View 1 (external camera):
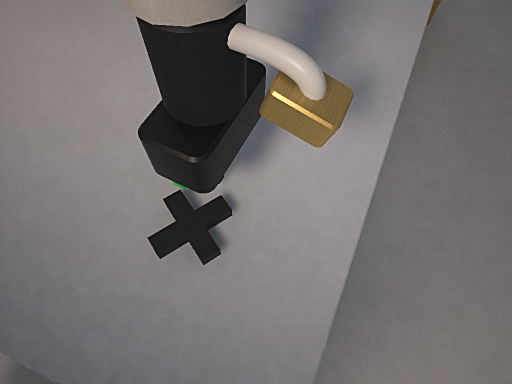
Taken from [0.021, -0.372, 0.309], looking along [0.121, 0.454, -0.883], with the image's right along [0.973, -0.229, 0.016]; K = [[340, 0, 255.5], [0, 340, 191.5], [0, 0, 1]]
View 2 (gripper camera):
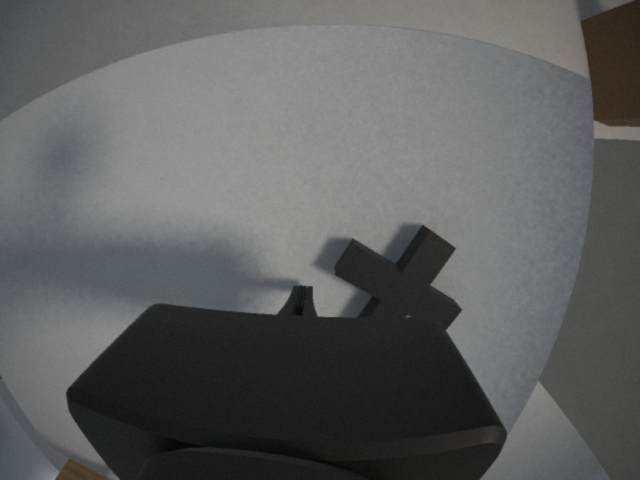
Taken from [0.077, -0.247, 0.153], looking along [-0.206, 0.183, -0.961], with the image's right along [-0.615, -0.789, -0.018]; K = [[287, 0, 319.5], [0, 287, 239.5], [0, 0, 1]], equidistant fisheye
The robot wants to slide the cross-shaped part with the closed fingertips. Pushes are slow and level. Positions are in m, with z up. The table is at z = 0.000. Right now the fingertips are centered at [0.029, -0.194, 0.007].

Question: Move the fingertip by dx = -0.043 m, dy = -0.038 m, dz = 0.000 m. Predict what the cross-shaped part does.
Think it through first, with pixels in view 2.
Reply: The push goes from [303, 291] to [399, 305].
In view 2, it goes mostly right.
The center of mass is at [401, 289].
The push's line passes below the center of mass.
Pushing right, below the center of mass, turns it counterclockwise.
Answer: It slides, and turns counterclockwise by about 25° (seen from above).

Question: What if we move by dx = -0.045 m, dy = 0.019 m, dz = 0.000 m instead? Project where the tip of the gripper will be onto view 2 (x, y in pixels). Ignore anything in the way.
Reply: [325, 356]

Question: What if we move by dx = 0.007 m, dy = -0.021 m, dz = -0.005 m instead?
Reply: [325, 258]
